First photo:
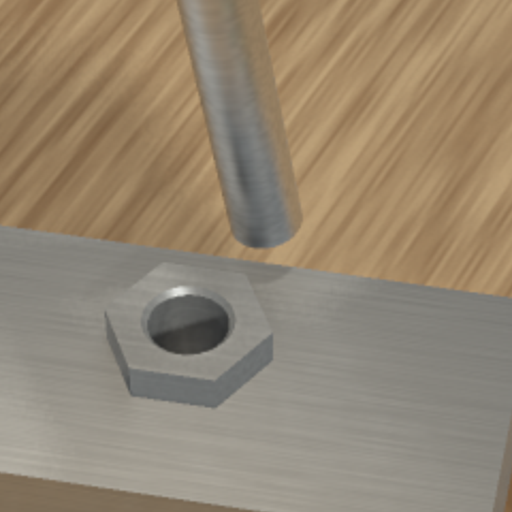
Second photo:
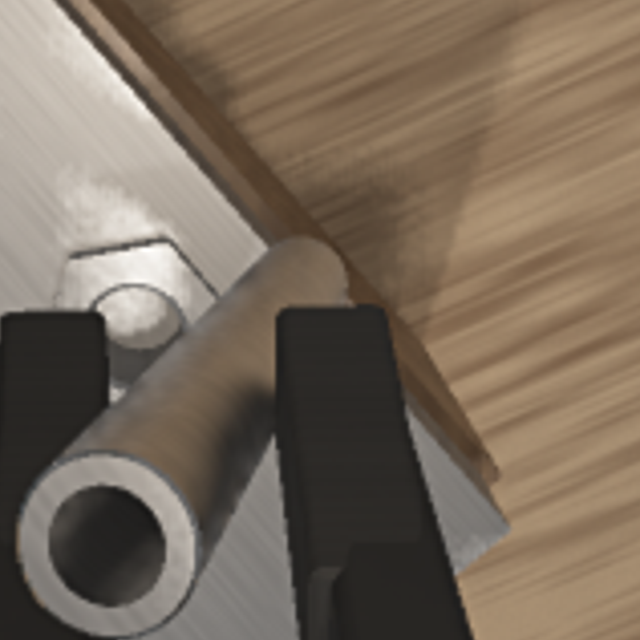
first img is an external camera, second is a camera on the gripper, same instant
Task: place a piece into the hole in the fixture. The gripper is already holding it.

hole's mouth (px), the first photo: (188, 320)
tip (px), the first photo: (266, 221)
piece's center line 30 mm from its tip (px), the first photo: (231, 60)
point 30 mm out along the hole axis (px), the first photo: (181, 151)
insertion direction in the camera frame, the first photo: [-0.01, 0.62, 0.78]
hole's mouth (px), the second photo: (135, 337)
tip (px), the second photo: (301, 282)
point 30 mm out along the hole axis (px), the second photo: (127, 398)
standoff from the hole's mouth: 2 mm
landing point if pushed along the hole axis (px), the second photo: (300, 279)
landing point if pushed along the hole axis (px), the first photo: (266, 230)

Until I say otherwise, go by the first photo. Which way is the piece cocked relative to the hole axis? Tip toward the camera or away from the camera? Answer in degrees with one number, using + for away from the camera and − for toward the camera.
+3

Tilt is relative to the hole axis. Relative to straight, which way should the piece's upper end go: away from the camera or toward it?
Its upper end should go away from the camera.

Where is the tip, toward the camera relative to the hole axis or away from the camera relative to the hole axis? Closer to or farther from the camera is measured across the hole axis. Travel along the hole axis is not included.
away

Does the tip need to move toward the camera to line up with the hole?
yes

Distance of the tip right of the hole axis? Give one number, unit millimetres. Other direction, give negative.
+11

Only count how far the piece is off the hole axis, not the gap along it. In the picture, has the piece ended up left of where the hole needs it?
No

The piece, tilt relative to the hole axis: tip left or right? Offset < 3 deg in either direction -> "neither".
right
